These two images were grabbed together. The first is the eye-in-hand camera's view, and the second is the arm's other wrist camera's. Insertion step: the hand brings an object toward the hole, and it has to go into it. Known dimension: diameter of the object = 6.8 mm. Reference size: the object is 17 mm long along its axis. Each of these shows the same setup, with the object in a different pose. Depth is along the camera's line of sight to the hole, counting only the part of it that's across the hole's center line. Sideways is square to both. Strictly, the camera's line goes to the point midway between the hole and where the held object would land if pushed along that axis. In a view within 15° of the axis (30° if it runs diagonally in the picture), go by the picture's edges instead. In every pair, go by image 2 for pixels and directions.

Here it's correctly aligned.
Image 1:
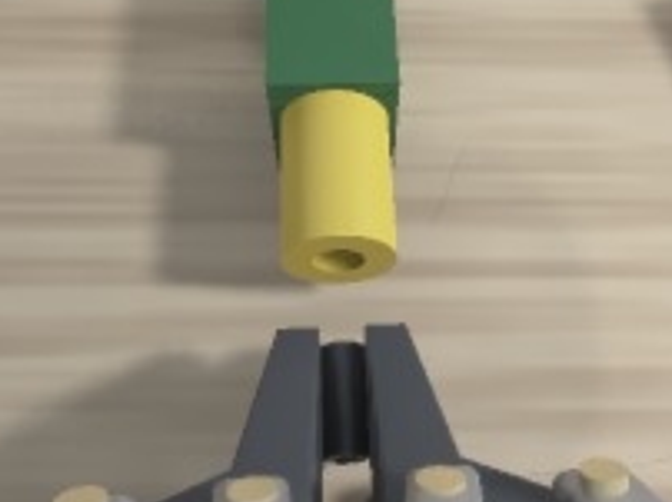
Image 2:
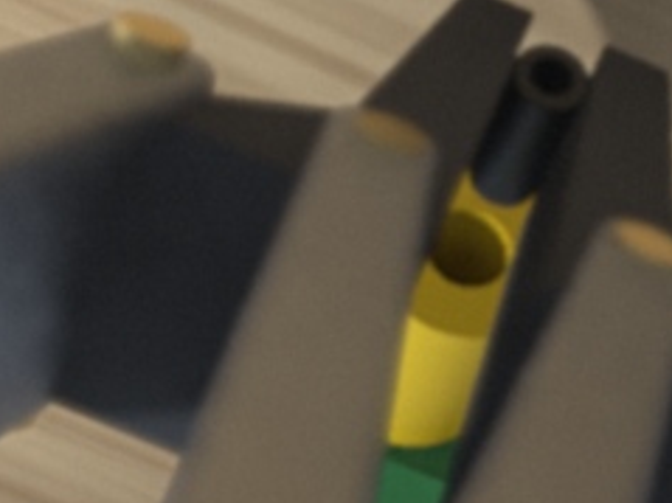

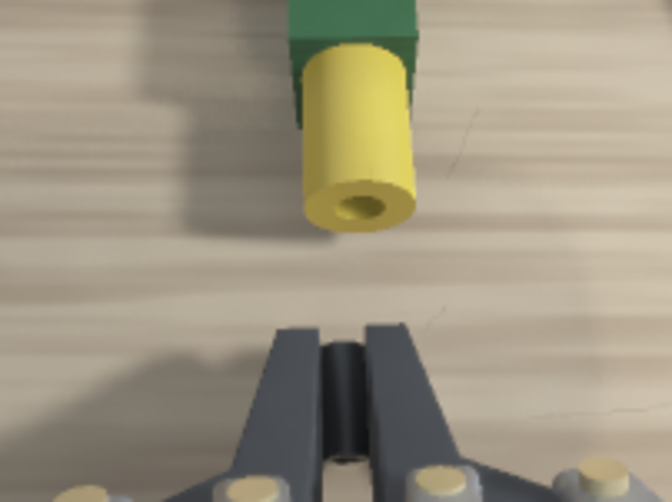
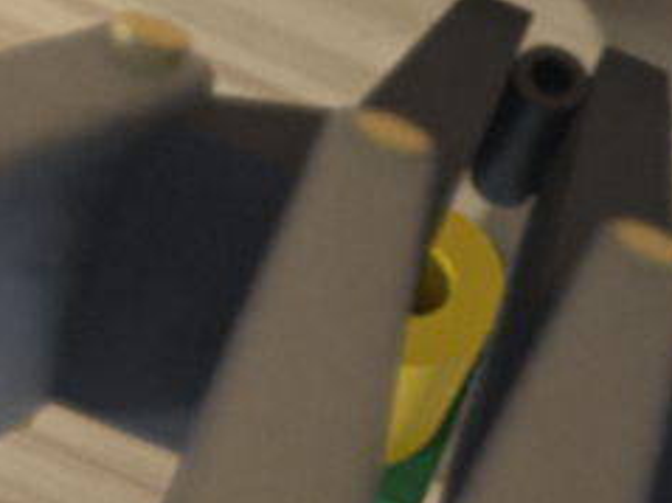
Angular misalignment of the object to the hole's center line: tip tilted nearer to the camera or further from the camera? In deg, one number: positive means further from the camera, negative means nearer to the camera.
0.0
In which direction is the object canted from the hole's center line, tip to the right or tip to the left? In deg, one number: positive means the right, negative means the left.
0.0
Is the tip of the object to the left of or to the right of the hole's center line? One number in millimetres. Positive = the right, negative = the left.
3.8
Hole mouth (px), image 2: (412, 278)

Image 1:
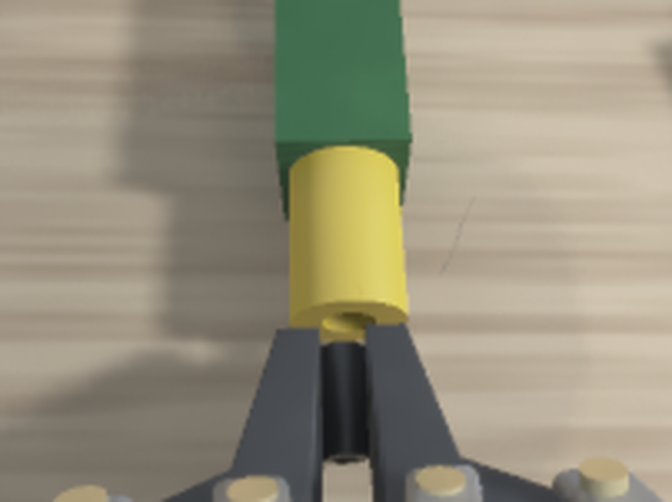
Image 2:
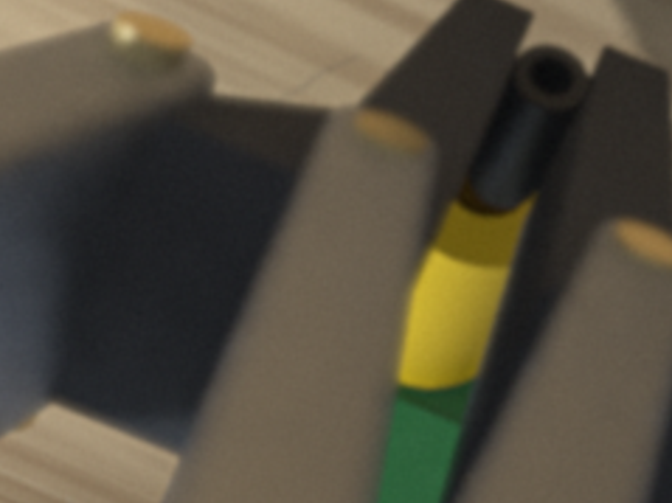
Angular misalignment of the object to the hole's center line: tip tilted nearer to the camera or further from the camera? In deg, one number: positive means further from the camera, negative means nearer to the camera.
0.0
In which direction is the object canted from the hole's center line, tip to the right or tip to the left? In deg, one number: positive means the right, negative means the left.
0.0
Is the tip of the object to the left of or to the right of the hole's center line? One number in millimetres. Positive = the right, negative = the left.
1.3
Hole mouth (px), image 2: (487, 177)

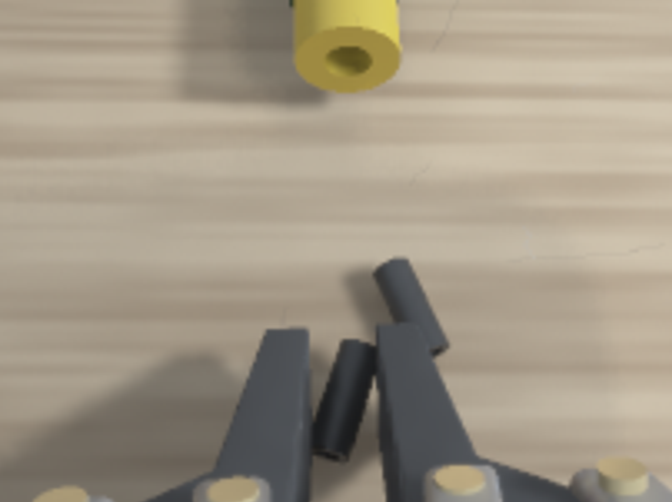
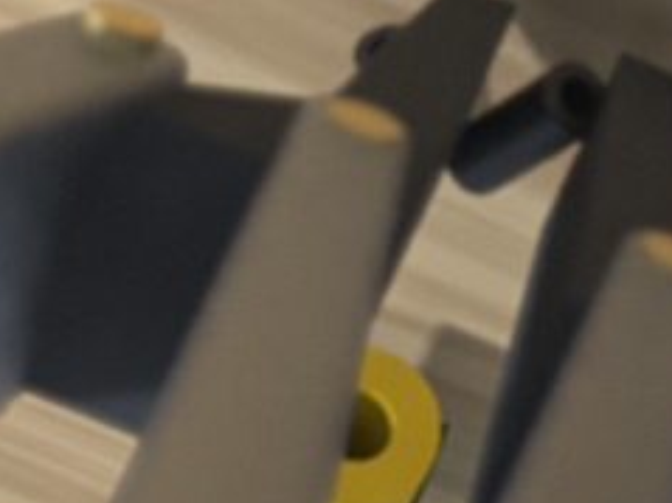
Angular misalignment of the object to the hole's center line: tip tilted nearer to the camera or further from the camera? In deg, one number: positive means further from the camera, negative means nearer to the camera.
1.3
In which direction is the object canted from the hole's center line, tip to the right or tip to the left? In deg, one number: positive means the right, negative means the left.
-19.5
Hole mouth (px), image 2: (356, 424)

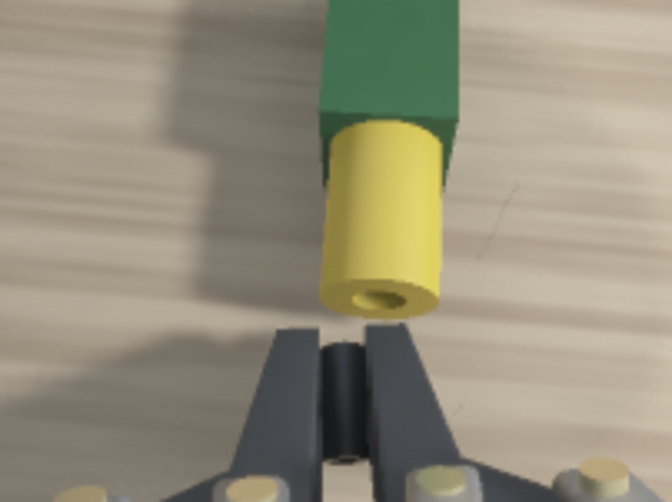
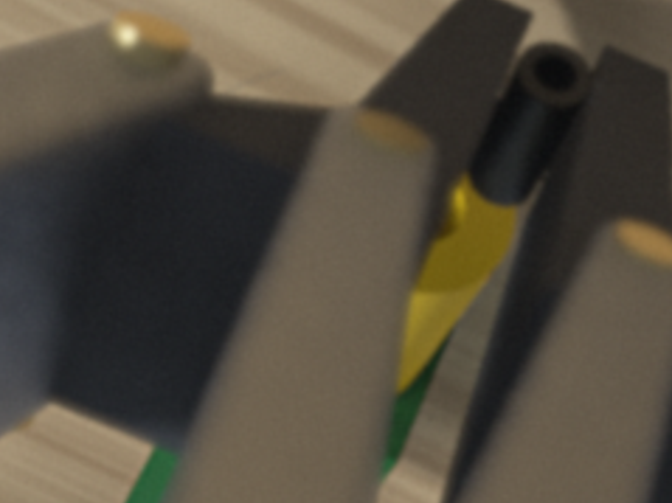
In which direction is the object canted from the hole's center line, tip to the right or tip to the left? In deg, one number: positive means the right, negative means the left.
4.3
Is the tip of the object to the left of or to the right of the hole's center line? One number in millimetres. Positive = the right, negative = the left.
4.9
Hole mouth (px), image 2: (420, 201)
